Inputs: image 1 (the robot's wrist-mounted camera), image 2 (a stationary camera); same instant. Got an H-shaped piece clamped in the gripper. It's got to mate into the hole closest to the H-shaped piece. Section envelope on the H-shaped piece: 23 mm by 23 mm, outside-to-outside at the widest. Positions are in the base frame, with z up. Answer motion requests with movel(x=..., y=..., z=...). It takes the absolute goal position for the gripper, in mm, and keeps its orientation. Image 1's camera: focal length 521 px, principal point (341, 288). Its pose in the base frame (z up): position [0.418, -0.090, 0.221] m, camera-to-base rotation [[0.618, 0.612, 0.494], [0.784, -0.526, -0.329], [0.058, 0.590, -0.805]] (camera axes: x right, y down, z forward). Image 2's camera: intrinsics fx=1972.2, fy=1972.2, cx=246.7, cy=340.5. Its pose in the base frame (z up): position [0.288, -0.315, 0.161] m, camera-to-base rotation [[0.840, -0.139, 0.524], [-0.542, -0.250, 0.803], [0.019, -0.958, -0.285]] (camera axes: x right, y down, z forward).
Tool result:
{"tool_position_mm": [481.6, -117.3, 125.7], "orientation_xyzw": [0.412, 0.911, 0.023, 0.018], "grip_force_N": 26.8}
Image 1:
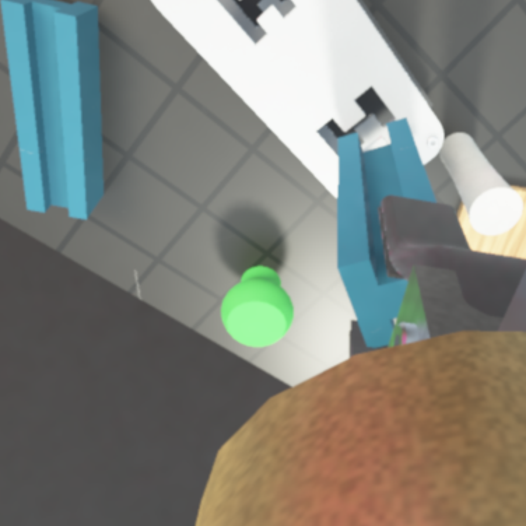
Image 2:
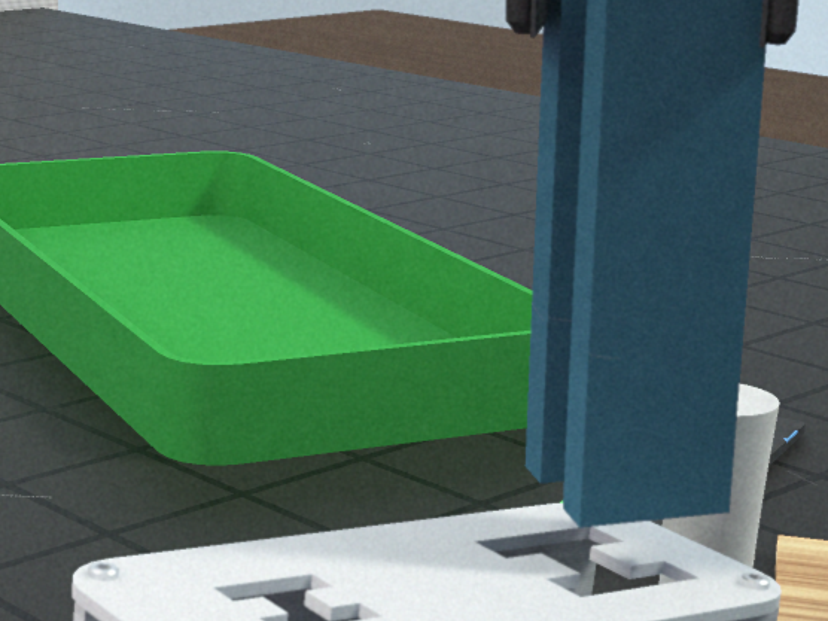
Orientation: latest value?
[0.412, 0.911, 0.023, 0.018]

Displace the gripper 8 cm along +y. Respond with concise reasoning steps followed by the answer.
Now at [481.6, -117.3, 125.7]
Move by [0.0, 80.0, 0.0]
x: 481.6 + 0.0 = 481.6
y: -117.3 + 80.0 = -37.3
z: 125.7 + 0.0 = 125.7
Answer: movel(x=481.6, y=-37.3, z=125.7)
